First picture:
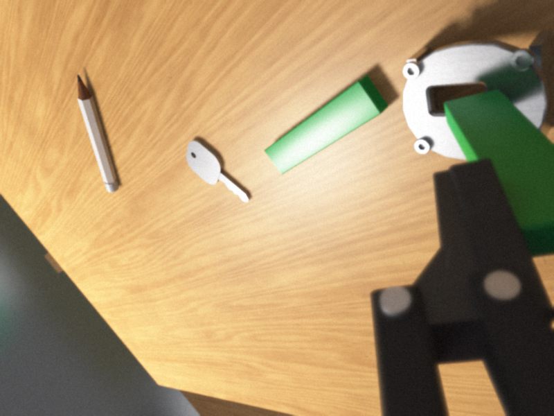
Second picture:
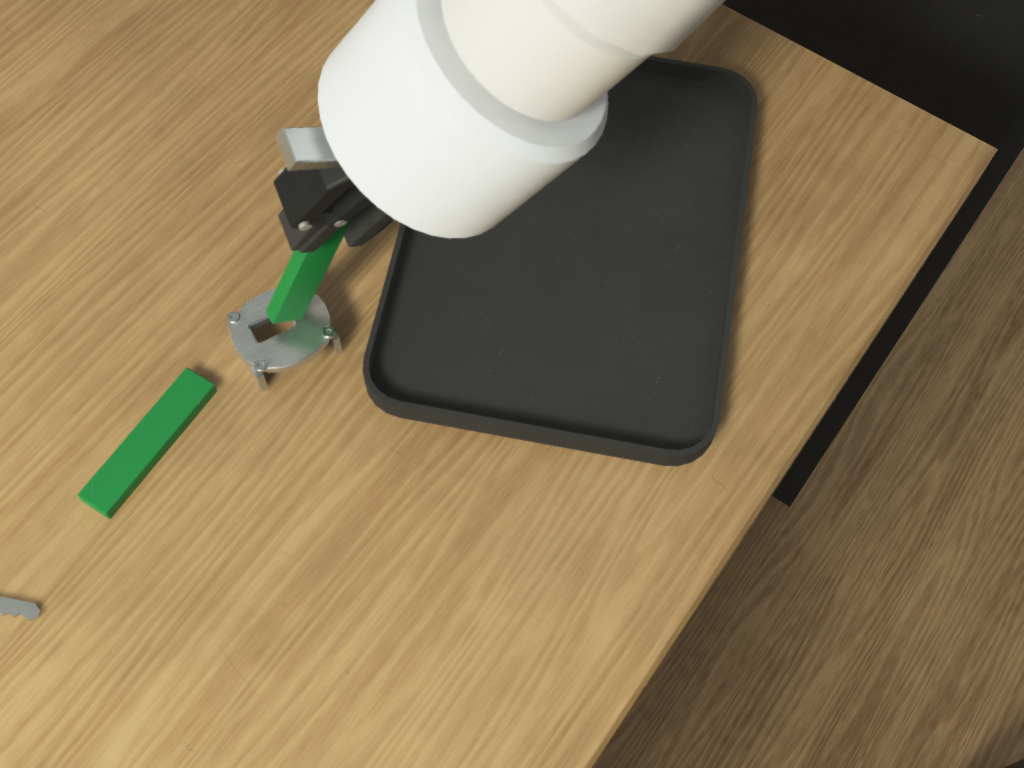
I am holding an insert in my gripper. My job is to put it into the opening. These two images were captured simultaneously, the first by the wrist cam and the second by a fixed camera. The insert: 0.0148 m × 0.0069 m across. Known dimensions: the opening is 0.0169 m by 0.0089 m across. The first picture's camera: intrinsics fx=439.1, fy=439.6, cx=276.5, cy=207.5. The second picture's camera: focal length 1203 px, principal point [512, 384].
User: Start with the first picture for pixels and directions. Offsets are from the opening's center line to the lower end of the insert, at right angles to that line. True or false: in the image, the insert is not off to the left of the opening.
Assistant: True
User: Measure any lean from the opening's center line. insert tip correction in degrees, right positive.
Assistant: 27
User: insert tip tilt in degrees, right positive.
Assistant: -27
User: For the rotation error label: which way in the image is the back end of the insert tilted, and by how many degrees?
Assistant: Right, 27°
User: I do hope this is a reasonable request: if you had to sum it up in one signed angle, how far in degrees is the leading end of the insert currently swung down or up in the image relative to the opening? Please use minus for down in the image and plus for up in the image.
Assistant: -11°
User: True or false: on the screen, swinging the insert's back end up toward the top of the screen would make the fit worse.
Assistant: True
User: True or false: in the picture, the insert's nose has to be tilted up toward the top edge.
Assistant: True
